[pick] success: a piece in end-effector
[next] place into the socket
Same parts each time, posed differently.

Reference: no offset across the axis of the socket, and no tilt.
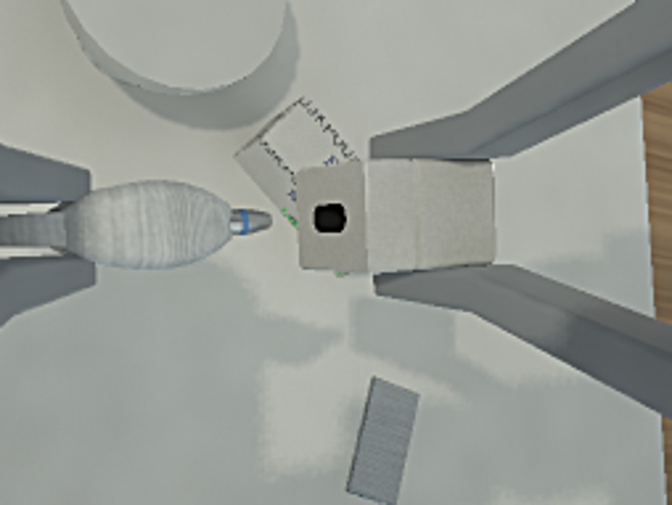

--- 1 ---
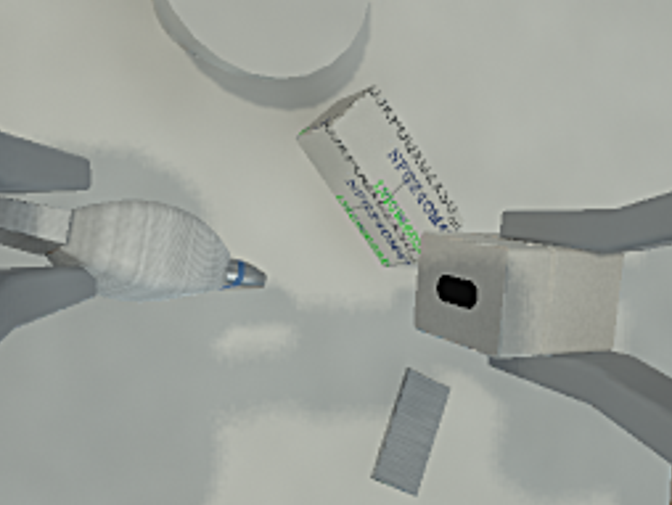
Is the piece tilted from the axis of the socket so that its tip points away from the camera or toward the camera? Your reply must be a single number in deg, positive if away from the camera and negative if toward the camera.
+2
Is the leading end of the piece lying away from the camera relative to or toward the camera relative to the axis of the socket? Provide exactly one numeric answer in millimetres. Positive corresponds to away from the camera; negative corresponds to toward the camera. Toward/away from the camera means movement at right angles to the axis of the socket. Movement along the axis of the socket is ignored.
+9.3
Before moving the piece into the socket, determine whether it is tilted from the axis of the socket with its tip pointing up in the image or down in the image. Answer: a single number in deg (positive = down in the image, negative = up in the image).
+13
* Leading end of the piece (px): (256, 281)
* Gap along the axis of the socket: 29.7 mm

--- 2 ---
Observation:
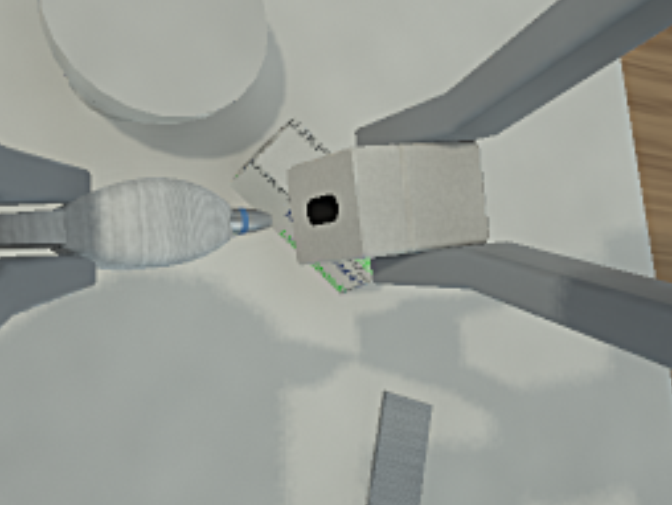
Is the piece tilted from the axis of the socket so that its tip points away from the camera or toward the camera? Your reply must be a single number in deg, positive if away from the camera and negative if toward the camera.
0
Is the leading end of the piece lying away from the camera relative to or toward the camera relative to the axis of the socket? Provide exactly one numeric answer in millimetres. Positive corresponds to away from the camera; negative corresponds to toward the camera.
-2.5
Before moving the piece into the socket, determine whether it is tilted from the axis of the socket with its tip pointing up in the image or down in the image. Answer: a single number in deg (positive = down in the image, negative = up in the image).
+3
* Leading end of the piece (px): (263, 221)
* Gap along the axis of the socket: 11.4 mm

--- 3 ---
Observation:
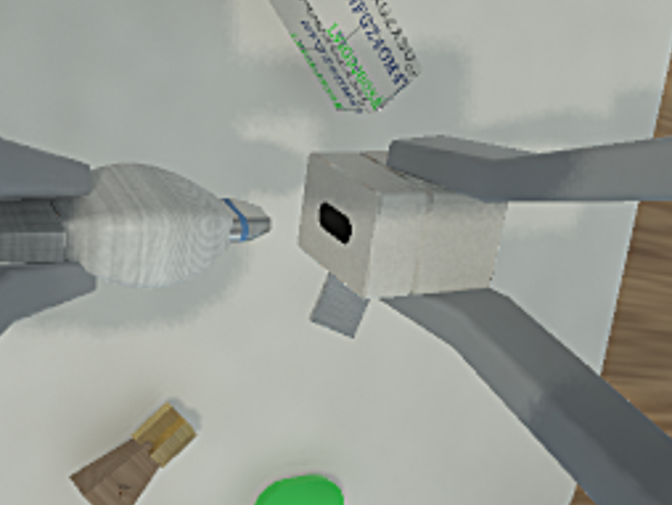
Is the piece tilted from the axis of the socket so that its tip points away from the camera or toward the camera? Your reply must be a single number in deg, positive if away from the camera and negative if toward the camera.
0
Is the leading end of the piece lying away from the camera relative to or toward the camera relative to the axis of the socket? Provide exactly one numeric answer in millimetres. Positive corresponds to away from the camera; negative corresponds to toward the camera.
+2.2
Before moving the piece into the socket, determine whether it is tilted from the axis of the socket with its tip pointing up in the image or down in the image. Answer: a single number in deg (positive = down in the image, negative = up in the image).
0
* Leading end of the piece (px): (263, 218)
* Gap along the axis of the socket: 10.9 mm

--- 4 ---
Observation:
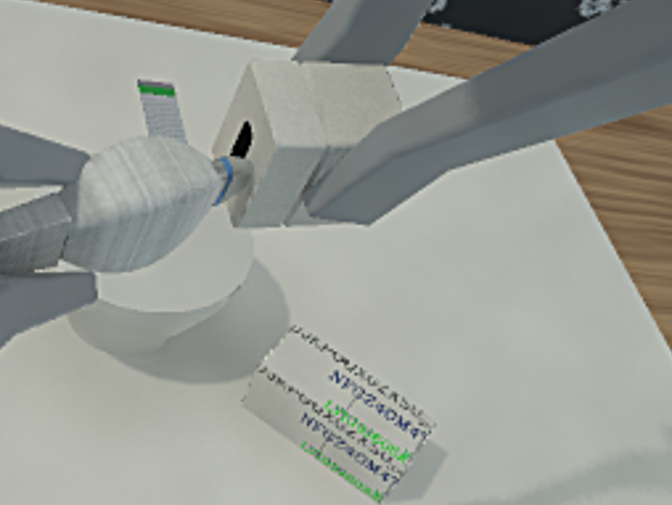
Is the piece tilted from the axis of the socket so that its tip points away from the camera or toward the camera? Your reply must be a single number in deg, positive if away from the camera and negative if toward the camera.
+10
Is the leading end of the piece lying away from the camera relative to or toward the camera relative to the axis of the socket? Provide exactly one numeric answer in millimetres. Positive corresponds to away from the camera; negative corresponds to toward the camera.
-2.7
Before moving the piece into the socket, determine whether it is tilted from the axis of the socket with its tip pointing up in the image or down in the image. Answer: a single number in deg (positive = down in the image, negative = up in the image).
-13
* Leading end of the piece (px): (244, 173)
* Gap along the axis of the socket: 0.5 mm

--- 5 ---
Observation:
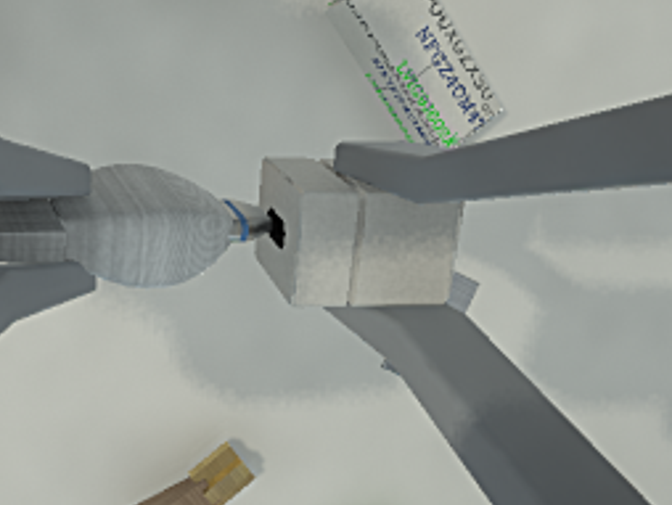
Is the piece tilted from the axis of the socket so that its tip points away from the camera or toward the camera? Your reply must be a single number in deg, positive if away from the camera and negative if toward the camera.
+10
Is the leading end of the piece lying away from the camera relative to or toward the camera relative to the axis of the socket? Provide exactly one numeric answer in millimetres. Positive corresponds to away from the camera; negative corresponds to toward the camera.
+4.4
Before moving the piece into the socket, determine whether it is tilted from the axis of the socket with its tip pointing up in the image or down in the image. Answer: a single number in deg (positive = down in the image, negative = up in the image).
-3
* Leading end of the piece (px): (263, 219)
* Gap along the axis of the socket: 0.7 mm

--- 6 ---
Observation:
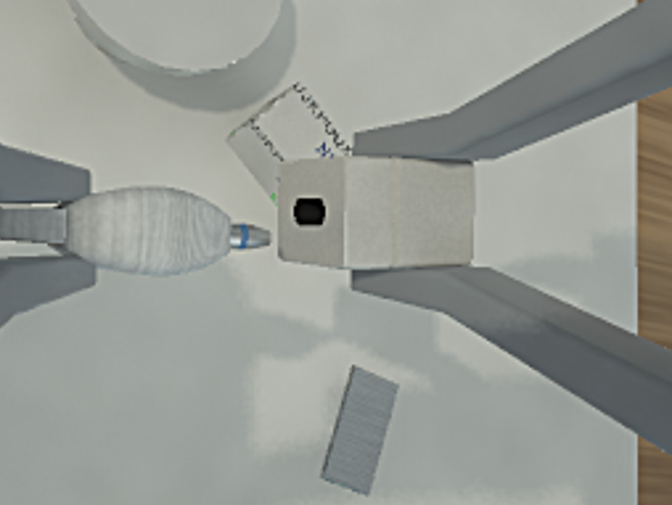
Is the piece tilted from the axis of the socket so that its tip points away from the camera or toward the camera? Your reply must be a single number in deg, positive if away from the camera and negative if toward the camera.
0
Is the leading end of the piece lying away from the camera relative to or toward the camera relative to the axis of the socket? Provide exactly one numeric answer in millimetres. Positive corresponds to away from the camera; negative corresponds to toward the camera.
-1.6
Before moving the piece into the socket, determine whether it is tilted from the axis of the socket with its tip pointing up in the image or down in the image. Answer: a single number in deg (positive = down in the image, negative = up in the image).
+3
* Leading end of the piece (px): (262, 238)
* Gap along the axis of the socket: 8.7 mm

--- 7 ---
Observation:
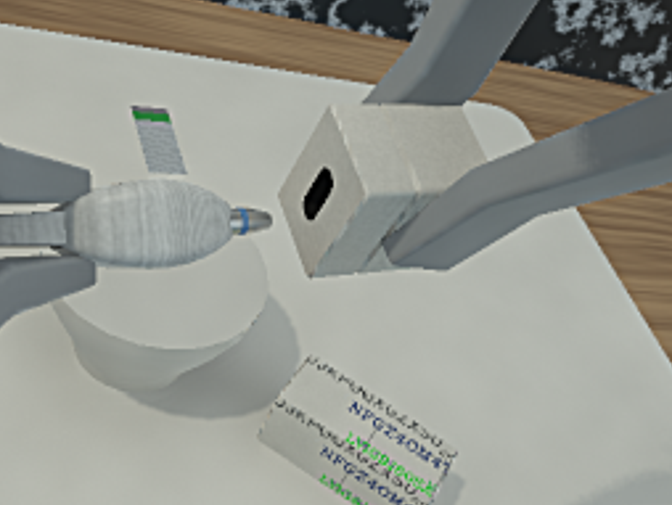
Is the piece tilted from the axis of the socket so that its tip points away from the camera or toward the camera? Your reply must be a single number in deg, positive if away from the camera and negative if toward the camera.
-1
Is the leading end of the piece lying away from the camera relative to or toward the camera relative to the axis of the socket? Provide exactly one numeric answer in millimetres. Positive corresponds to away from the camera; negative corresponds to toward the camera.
+4.4
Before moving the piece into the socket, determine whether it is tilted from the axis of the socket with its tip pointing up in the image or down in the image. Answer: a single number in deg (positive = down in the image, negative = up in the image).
+1
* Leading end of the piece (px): (263, 221)
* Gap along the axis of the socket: 7.0 mm
